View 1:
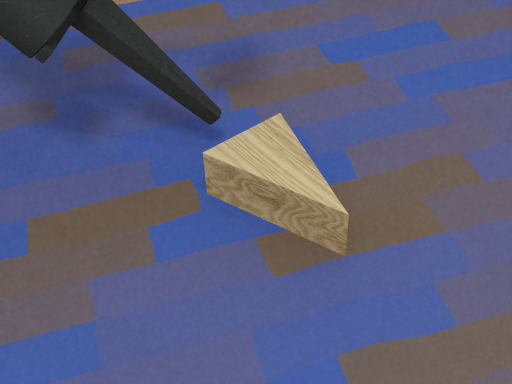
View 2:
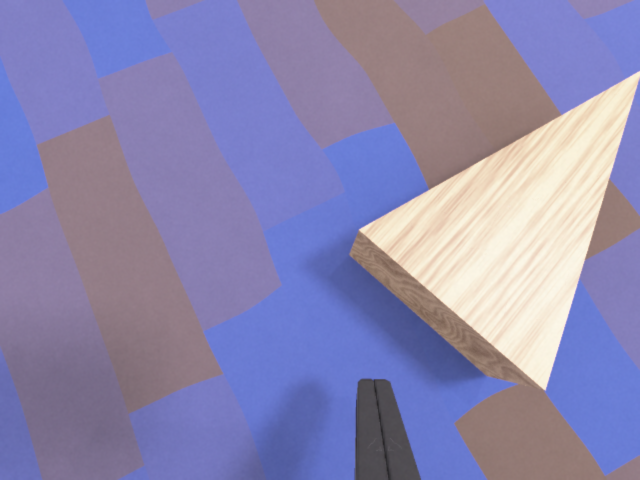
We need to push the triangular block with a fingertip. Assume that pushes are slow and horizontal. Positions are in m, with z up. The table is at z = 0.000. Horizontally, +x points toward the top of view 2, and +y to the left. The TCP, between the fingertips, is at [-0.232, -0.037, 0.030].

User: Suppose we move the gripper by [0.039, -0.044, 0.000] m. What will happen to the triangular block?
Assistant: It slides, and turns counterclockwise by about 10° (seen from above).

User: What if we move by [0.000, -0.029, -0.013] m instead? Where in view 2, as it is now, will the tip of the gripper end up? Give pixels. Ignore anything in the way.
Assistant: [456, 383]

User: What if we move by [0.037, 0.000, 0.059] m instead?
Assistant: [414, 195]
